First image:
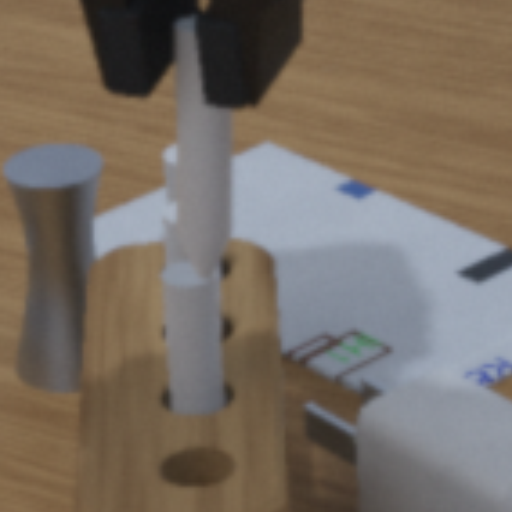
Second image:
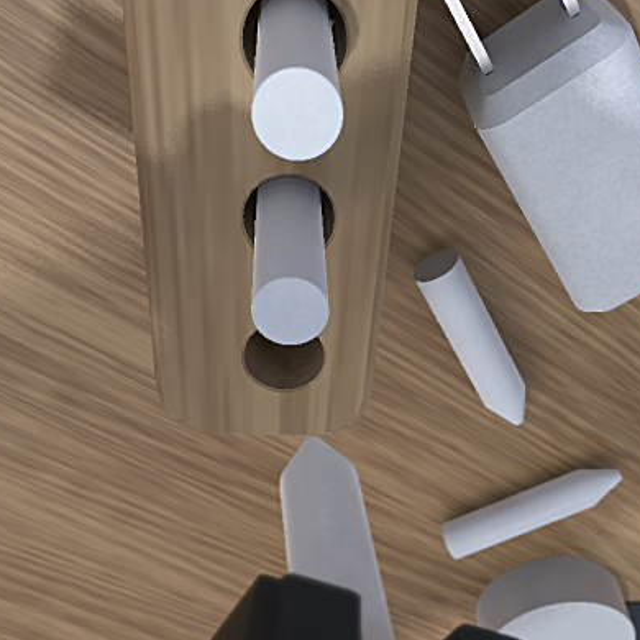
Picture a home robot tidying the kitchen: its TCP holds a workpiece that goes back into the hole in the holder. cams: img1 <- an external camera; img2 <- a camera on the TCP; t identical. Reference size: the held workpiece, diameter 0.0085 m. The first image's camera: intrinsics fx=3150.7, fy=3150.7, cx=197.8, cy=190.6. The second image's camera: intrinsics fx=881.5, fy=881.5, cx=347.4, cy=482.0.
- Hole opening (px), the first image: x=197, y=465
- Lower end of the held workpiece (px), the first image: x=204, y=276
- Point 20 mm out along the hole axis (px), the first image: x=189, y=352
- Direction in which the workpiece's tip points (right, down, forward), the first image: [0.00, 0.94, 0.35]
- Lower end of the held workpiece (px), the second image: x=312, y=443
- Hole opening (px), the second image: x=284, y=358
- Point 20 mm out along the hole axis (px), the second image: x=284, y=448
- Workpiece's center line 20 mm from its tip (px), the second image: x=331, y=558
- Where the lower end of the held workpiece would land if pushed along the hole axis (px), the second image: x=307, y=311
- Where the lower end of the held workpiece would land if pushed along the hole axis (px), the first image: x=216, y=437
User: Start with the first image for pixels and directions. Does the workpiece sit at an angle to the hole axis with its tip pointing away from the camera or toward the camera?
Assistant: Toward
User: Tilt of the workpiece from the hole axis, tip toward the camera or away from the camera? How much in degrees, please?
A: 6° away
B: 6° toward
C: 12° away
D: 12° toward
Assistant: B
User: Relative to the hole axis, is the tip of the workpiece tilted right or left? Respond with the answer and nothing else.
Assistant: Left
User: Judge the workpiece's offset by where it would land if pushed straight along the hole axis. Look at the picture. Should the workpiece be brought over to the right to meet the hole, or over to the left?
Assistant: left
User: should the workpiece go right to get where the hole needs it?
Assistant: no
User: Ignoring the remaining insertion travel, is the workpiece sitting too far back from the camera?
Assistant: Yes.
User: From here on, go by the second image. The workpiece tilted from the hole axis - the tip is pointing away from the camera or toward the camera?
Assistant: Away
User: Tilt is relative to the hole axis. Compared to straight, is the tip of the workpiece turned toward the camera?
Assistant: No
